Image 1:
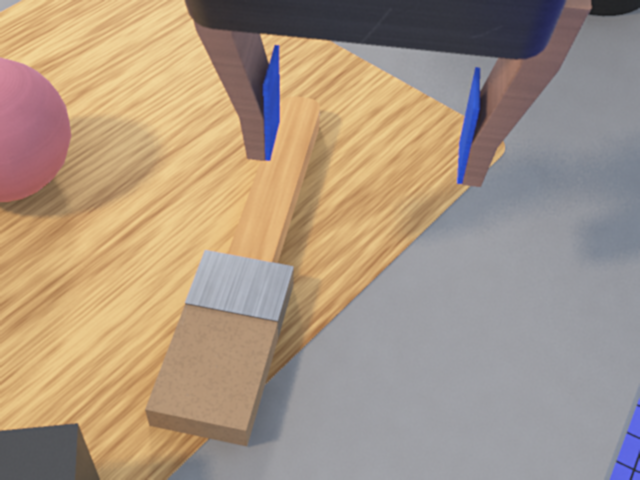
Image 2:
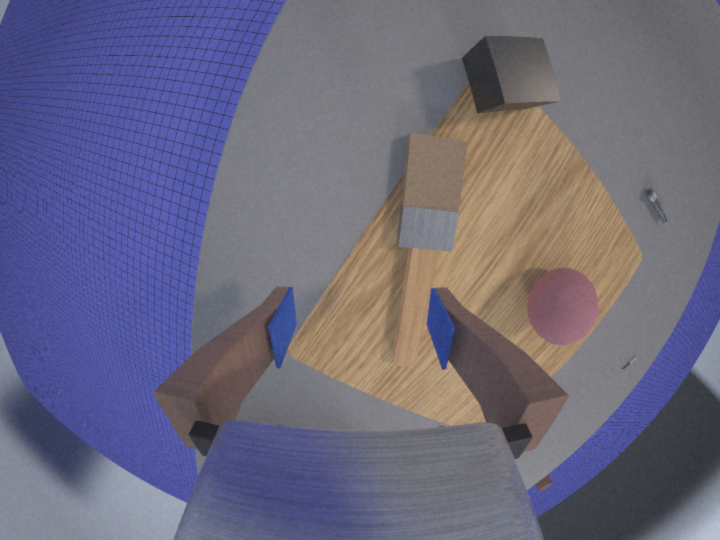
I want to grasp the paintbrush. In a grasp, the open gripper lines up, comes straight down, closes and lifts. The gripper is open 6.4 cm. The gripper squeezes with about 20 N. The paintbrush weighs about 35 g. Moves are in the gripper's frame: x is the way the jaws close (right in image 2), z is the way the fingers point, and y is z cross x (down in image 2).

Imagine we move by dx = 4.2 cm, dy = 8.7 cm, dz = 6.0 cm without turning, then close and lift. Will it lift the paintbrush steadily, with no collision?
Yes.

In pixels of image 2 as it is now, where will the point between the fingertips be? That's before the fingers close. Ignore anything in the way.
[412, 363]

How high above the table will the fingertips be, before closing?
0.6 cm

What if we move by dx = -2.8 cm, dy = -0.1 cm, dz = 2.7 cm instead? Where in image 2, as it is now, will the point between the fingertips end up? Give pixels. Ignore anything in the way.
[312, 281]

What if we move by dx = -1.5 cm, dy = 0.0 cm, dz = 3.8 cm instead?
[336, 275]

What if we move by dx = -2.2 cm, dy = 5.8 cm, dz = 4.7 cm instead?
[331, 345]

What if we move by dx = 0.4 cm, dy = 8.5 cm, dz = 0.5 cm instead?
[366, 414]

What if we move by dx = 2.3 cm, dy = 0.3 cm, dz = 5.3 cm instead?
[397, 270]

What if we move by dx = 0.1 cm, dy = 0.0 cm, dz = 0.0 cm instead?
[364, 306]

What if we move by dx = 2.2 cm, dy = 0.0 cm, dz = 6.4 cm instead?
[394, 261]
